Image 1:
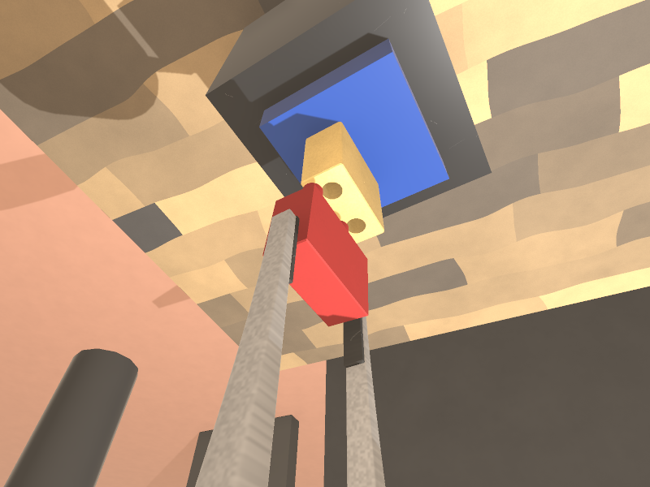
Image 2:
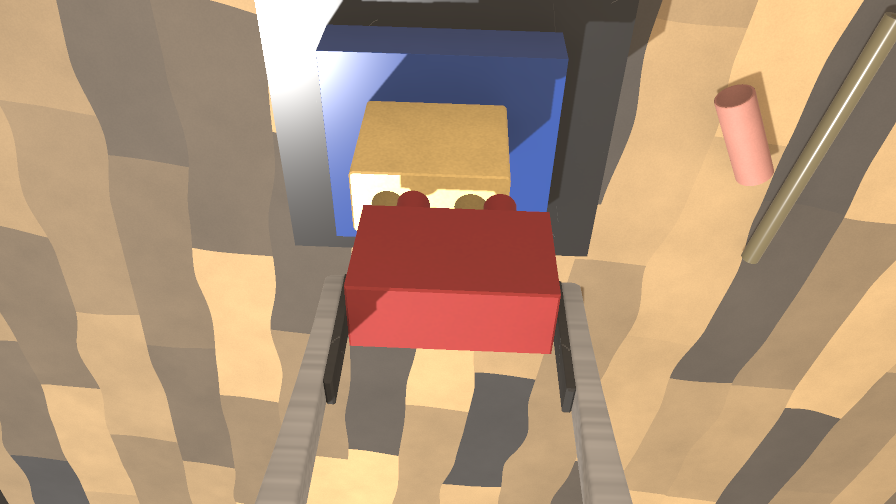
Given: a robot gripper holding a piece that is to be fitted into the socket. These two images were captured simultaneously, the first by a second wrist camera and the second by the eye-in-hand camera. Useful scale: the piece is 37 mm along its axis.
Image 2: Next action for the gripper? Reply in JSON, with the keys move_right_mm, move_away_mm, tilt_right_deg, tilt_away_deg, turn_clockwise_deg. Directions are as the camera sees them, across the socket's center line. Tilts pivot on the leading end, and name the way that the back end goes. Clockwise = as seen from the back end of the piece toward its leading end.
{"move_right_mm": -6.1, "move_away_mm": 4.4, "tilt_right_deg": 0, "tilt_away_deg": 3, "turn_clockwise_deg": 0}
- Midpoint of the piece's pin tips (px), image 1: [326, 209]
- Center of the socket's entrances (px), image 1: [344, 209]
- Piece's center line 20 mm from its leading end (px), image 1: [322, 247]
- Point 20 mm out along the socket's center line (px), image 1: [345, 244]
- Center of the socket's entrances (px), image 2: [429, 205]
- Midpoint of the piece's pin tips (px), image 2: [456, 204]
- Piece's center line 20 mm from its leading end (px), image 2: [454, 261]
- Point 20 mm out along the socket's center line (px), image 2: [423, 264]
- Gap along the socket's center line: 5 mm
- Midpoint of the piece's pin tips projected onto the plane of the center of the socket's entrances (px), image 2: [457, 192]
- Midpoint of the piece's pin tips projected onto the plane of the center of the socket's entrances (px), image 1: [326, 201]
